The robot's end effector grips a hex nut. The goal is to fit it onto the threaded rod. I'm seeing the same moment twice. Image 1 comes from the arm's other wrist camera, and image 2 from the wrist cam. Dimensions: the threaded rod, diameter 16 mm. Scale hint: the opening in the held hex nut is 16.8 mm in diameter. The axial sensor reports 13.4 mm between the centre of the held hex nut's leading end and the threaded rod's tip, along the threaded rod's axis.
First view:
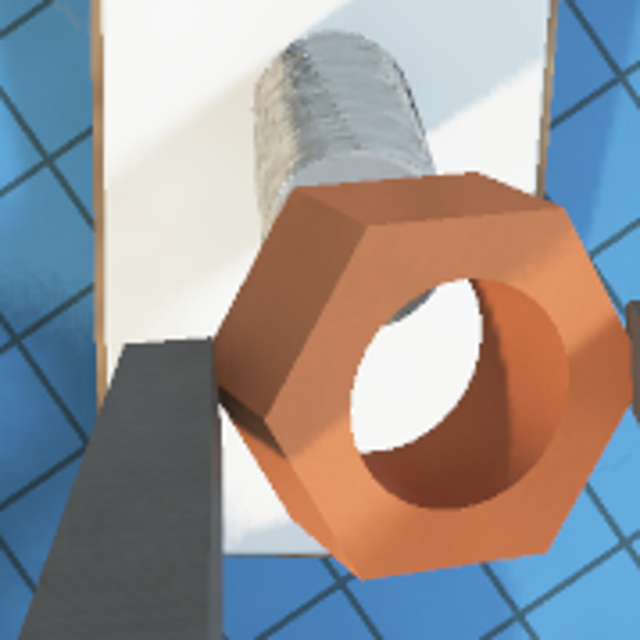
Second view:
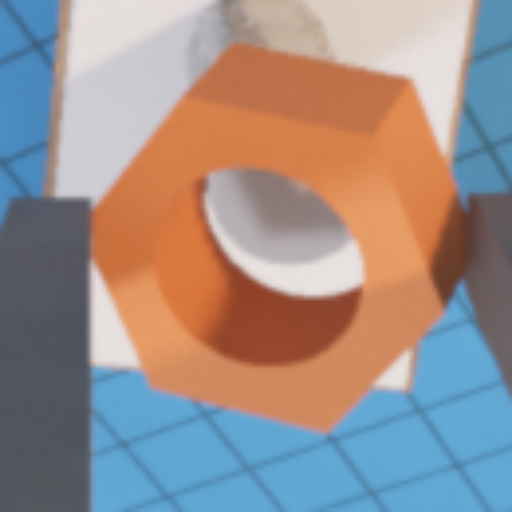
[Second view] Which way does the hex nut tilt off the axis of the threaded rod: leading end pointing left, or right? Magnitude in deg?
21° right

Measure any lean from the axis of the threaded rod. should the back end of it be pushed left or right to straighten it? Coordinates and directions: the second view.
right

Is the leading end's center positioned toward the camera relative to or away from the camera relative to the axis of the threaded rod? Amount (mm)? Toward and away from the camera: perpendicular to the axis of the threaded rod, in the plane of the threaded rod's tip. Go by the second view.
3.7 mm toward

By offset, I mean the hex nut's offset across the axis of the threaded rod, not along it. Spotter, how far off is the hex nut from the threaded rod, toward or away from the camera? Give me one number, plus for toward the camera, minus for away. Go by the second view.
+3.7 mm
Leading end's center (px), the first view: [380, 345]
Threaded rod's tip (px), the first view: [357, 244]
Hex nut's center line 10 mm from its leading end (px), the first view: [438, 382]
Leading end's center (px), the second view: [302, 202]
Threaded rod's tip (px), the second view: [294, 188]
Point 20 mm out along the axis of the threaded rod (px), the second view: [317, 274]
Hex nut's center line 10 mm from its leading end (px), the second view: [269, 251]
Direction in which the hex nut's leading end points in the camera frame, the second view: [0.37, -0.43, 0.83]
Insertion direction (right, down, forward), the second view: [0.01, -0.41, 0.91]
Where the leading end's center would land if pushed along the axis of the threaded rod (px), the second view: [287, 149]
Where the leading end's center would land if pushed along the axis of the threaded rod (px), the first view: [369, 286]

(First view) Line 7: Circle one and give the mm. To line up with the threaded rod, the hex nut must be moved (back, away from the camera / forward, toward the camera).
Forward, toward the camera, 3.7 mm

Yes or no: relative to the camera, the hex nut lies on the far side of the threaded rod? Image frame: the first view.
Yes
